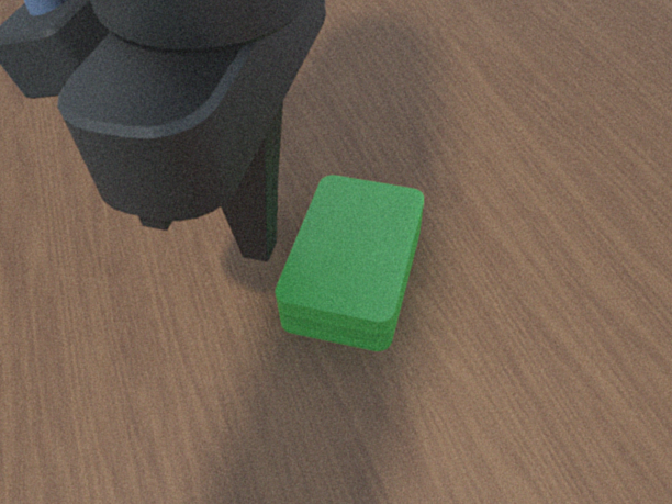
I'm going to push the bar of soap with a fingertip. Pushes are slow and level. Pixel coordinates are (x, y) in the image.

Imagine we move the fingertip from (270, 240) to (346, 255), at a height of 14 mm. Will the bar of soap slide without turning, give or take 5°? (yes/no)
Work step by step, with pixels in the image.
In the image, it goes mostly right.
The center of mass is at (354, 258).
The push's line passes through the center of mass.
Pushing right, through the center of mass, slides it with almost no turn.
Answer: yes
